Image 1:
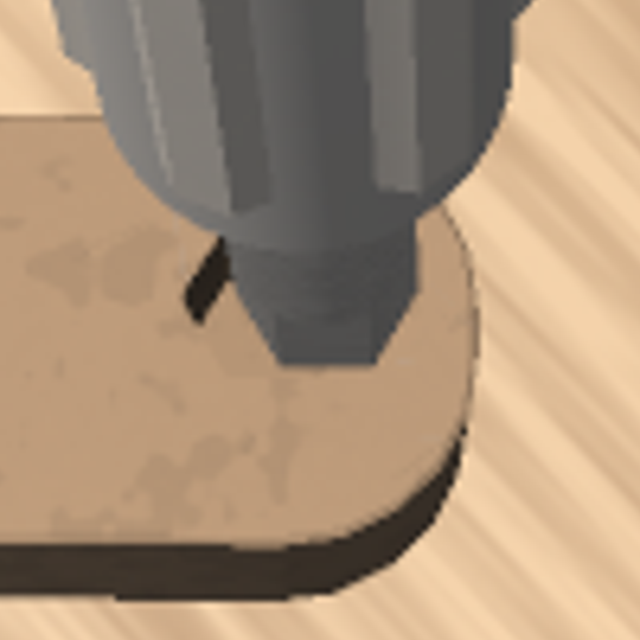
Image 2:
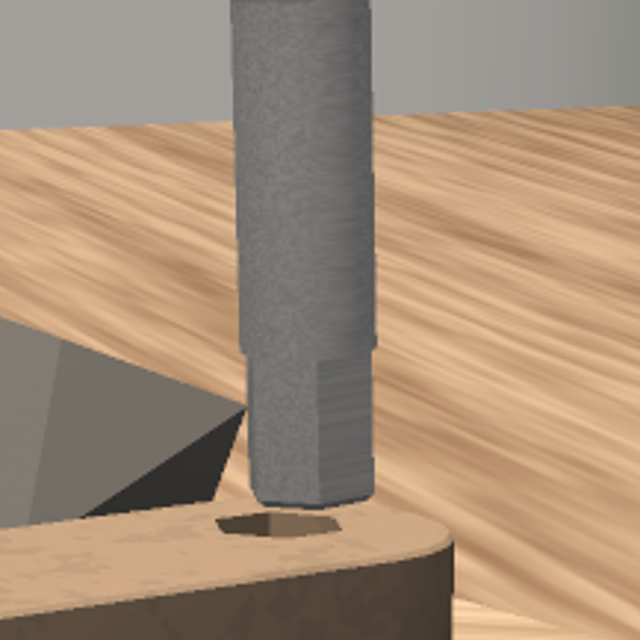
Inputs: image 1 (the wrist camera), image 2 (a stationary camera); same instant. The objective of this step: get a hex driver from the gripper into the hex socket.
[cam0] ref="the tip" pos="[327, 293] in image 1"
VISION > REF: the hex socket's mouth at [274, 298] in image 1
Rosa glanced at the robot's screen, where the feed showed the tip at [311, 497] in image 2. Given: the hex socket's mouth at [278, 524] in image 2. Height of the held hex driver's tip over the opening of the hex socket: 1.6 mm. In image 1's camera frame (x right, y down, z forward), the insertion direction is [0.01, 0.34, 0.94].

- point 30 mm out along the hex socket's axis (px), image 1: [282, 103]
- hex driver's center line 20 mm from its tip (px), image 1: [314, 167]
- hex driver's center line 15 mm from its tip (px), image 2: [306, 272]
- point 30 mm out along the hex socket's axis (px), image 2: [285, 64]
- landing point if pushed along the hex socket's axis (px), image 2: [311, 521]
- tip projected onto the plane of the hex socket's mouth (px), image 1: [326, 302]

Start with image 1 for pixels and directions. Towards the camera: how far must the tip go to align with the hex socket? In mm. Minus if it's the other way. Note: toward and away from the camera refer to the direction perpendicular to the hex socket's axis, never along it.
0

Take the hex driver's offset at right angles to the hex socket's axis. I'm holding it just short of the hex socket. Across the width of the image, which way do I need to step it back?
To the left.

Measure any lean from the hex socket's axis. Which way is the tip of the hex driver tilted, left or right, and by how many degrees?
Right, 3 degrees

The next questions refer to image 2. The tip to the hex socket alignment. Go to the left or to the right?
left

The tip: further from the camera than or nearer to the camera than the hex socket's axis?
further

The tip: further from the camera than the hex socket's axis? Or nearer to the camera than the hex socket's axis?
further
